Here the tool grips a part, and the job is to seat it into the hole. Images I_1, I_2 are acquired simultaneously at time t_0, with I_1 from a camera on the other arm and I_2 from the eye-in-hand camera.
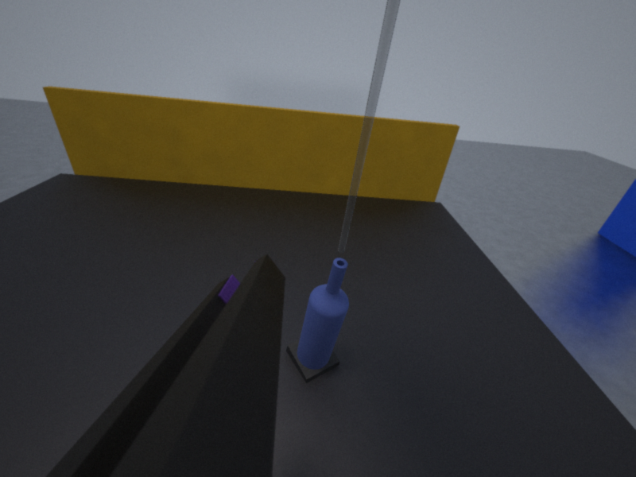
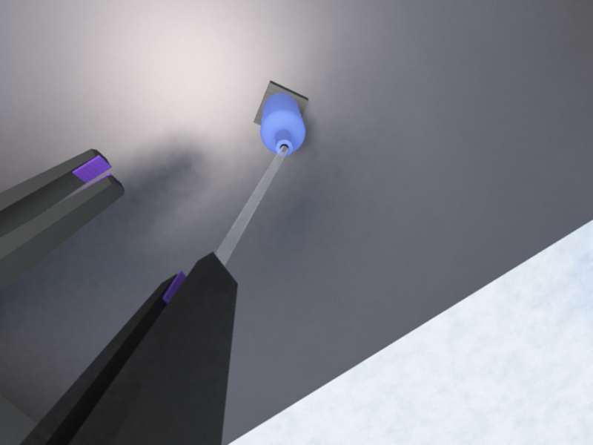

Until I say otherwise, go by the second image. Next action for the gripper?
Swing the part's back end 11 degrees right, pivoting on its tip. Move the part 2 mm toward the bottom of the picture. Then push it straight in.
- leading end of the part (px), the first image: [341, 250]
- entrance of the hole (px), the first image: [340, 263]
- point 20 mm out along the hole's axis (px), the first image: [346, 243]
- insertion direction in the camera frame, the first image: [-0.16, 0.76, 0.62]
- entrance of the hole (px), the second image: [284, 148]
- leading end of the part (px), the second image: [284, 149]
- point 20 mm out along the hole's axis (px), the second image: [285, 156]
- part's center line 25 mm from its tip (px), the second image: [277, 161]
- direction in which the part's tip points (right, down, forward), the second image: [0.15, -0.45, 0.88]
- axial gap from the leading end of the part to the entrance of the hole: 12 mm
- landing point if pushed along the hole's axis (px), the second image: [283, 144]
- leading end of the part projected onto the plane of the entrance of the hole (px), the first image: [338, 261]
